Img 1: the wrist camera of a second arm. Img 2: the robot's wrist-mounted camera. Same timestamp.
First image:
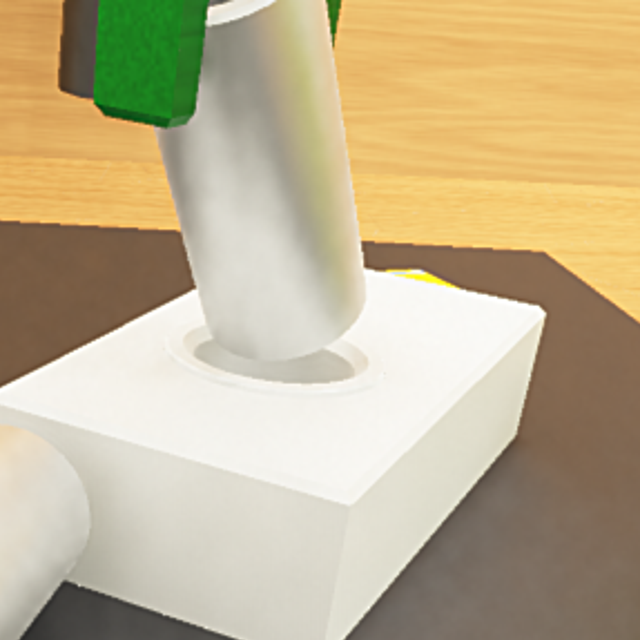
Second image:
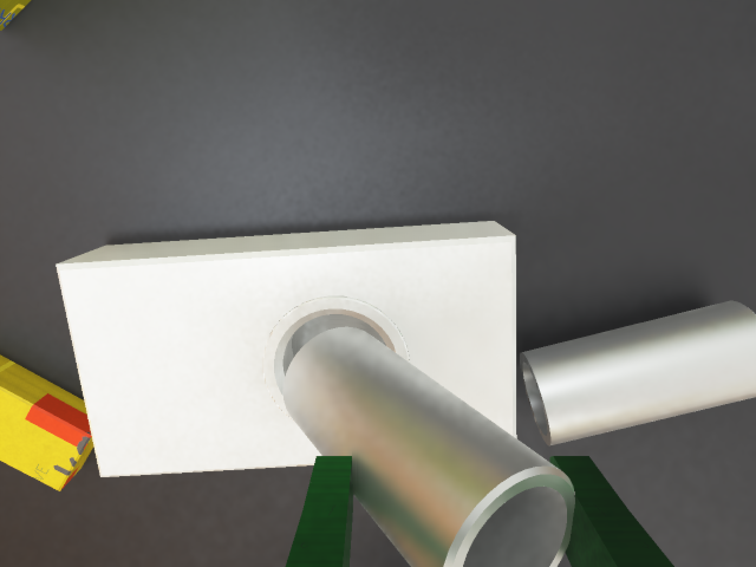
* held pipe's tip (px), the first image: [284, 302]
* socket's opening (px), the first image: [275, 350]
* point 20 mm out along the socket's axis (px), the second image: [329, 404]
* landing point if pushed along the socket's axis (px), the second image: [338, 365]
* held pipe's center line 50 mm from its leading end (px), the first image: [229, 33]
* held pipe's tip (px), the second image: [336, 380]
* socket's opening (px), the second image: [336, 368]

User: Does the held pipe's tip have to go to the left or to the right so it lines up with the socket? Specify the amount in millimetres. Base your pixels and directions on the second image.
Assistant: left, 0.5 mm
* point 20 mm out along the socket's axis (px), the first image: [293, 233]

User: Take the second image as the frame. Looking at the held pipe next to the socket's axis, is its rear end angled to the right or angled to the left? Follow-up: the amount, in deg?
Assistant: right, 31°

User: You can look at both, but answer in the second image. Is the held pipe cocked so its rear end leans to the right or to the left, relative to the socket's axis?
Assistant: right
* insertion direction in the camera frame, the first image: [-0.08, 0.87, 0.49]
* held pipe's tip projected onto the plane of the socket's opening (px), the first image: [277, 352]
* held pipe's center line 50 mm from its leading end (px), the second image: [471, 506]

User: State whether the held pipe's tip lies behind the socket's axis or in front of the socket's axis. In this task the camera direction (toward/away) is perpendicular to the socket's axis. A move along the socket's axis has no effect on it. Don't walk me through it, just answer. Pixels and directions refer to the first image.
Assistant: in front

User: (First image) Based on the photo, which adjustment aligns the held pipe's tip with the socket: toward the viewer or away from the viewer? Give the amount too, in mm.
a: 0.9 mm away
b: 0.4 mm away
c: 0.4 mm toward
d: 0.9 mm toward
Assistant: a
